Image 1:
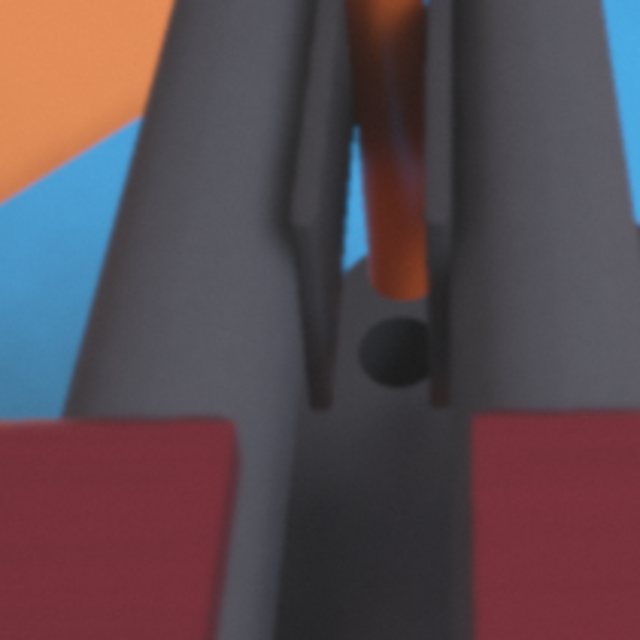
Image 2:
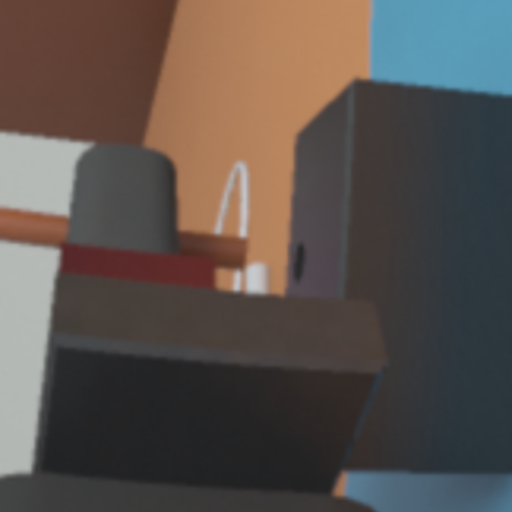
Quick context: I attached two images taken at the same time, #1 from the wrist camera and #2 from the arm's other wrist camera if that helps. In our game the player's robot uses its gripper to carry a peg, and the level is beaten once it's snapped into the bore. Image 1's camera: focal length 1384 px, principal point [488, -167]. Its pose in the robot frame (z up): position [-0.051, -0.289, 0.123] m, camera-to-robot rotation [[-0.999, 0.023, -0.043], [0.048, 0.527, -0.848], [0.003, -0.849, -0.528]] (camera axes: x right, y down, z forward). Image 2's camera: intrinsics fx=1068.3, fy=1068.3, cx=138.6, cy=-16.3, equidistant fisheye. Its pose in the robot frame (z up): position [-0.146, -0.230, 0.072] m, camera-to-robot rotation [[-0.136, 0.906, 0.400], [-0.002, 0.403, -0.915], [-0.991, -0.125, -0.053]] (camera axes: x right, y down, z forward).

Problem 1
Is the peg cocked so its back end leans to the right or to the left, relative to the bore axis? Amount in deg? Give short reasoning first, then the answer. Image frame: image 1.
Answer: Leading end at [405, 272]
20 mm back along its center line: [389, 53]
If it were straight, that would be at [396, 63]
The difference has a component of 6.5 px to the left
At about 15.28 px/mm, that's 6.5 / 15.28 = 0.4 mm
Its back end leans asin(0.4 / 20) = 1° that way, so its leading end points to the right
So: 1 degree left

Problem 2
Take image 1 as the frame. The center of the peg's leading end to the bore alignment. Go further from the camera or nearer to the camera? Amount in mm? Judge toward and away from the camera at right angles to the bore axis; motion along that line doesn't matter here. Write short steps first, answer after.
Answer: Image 1: leading end at [405, 272], bore at [400, 351]
Image 2: leading end at [244, 254], bore at [299, 262]
Let g be the gap along the axis, d the offset away from image 1's camera, and s the offset to the right in image 1
s ≈ 0.6 mm
In image 1 it looks 5.4 mm out along the axis: 0.61 g + 0.79 d = 5.4
In image 2 it looks 8.4 mm out along the axis: 0.97 g + 0.19 d - 0.13 s = 8.4
Solving: g = 8.7 mm, d = 0.1 mm
So: 0.1 mm nearer

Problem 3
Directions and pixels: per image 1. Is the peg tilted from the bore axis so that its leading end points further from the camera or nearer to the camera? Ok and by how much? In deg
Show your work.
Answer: Leading end at [405, 272]
20 mm back along its center line: [389, 53]
If it were straight, that would be at [396, 63]
The difference has a component of 10.6 px further from the camera
At about 10.13 px/mm, that's 10.6 / 10.13 = 1.0 mm
Its back end leans asin(1.0 / 20) = 3° that way, so its leading end points nearer to the camera
So: 3 degrees nearer
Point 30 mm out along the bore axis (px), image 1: [385, 49]
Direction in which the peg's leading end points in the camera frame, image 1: [0.02, 0.87, 0.48]
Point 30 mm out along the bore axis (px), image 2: [104, 243]
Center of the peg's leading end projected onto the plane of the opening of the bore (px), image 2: [300, 259]
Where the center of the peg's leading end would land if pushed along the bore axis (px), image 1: [408, 349]

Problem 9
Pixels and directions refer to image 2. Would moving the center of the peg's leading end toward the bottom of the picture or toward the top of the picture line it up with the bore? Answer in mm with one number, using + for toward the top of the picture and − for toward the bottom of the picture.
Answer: -0.6
